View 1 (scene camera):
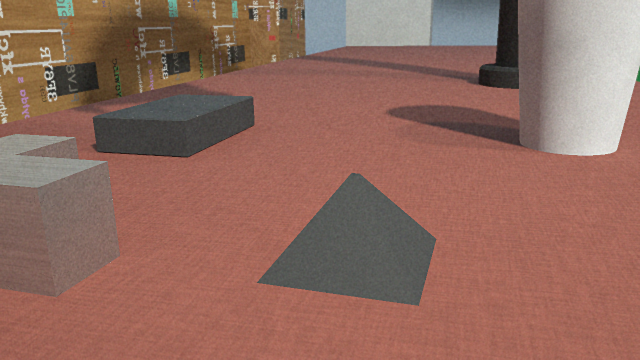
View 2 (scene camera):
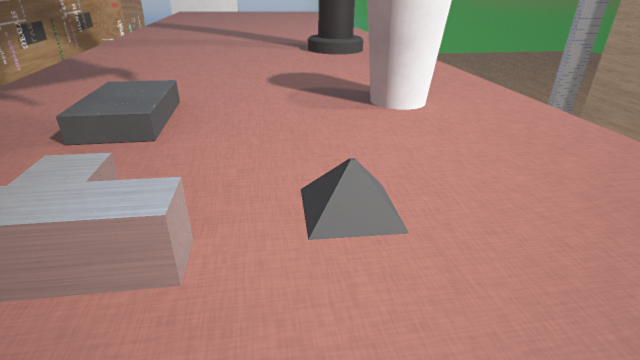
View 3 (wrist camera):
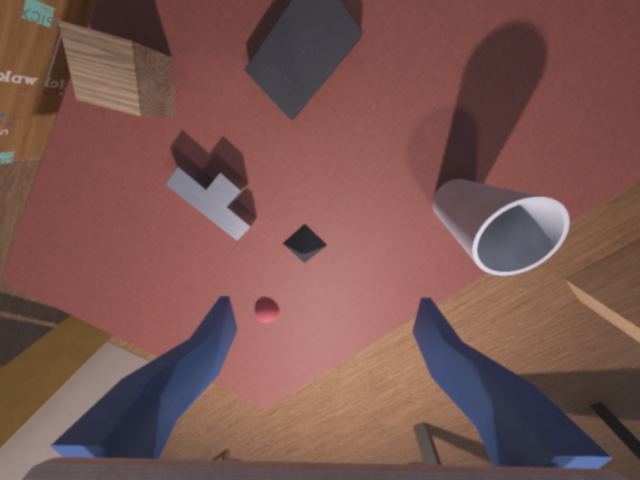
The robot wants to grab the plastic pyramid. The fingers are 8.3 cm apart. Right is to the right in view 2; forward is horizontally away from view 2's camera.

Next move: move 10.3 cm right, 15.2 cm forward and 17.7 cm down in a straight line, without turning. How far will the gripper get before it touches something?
About 17.3 cm
